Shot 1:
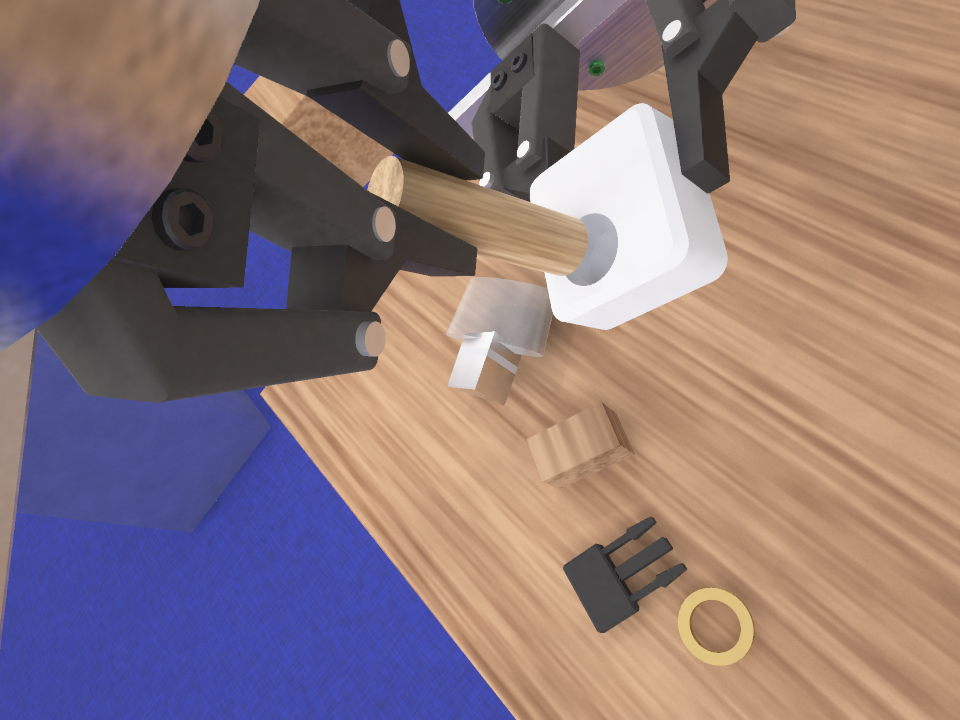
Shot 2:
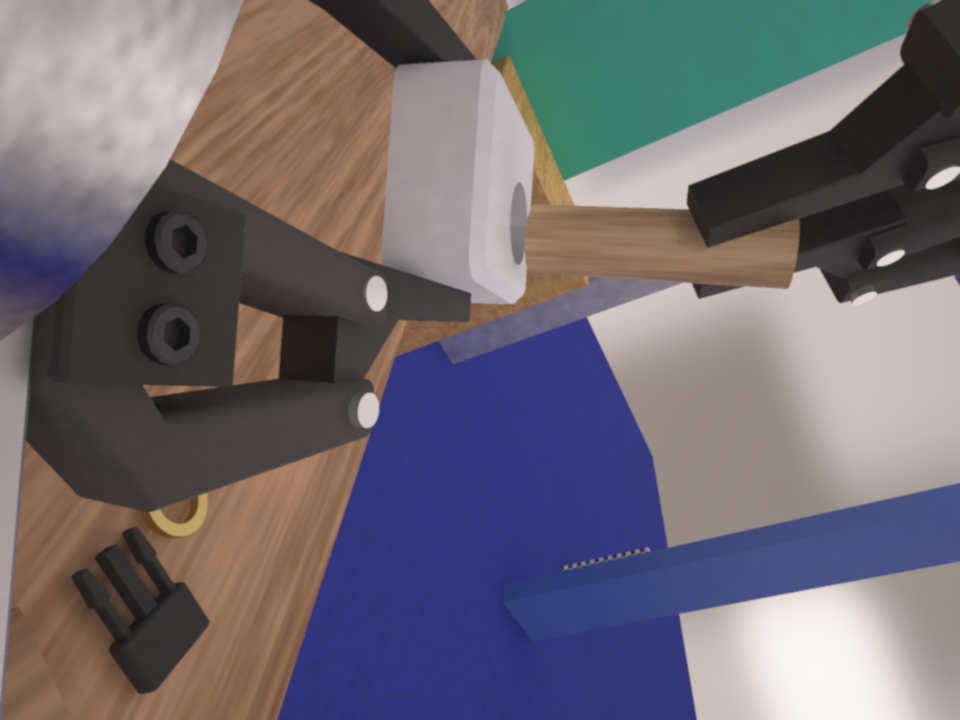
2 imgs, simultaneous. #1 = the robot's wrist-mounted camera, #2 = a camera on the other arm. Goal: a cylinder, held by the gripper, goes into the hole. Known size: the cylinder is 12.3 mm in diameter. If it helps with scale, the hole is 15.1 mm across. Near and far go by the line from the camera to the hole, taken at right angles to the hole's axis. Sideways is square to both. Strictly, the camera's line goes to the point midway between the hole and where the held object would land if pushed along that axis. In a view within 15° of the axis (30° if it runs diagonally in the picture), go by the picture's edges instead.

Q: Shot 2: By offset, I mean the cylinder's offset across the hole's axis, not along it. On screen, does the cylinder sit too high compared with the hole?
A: No

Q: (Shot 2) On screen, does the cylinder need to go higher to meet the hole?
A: Yes

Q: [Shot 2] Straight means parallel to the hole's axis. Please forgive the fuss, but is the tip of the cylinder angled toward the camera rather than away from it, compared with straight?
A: No

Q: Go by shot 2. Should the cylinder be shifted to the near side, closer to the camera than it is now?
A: No
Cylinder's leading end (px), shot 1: [565, 246]
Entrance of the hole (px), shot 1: [588, 249]
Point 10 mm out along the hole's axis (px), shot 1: [555, 239]
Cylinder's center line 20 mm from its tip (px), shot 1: [490, 224]
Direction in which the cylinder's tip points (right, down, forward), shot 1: [0.78, 0.10, 0.62]
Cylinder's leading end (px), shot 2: [532, 239]
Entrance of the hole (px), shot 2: [519, 223]
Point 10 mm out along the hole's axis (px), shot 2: [573, 223]
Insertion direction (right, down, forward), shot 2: [-0.96, -0.06, 0.26]
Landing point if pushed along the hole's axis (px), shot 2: [516, 238]
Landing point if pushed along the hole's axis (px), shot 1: [575, 249]

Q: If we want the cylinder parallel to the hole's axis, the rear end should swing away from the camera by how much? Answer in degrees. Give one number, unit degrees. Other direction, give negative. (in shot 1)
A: -3
